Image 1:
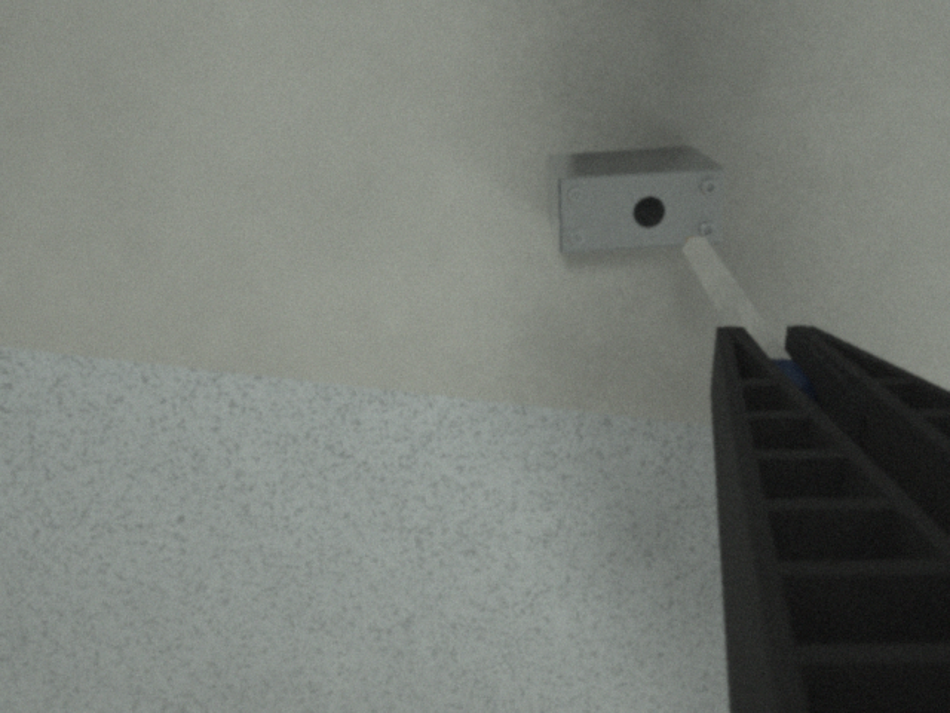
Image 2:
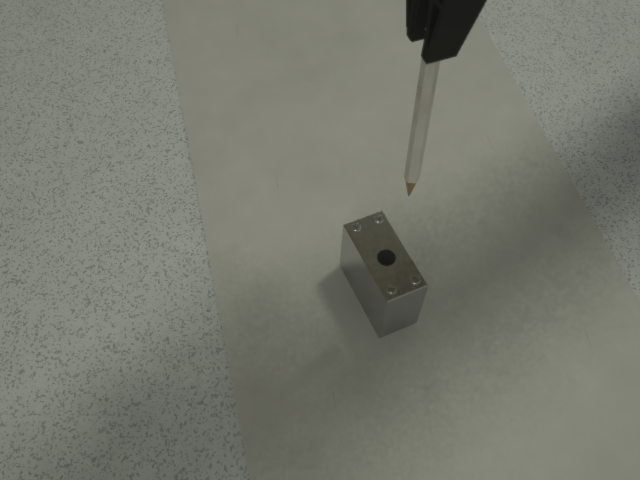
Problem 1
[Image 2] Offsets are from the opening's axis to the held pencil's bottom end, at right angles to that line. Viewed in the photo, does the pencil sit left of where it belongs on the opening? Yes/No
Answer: No
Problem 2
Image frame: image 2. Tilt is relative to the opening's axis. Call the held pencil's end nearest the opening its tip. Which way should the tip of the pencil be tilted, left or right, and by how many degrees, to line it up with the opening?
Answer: Left, 2 degrees
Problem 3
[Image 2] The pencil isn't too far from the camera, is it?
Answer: Yes, it is.
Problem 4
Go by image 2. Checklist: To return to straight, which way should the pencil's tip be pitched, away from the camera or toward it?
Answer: The tip should be pitched 3° away from the camera.
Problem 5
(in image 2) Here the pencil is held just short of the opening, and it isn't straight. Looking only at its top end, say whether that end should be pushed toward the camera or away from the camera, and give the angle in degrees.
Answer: Toward the camera, 3°
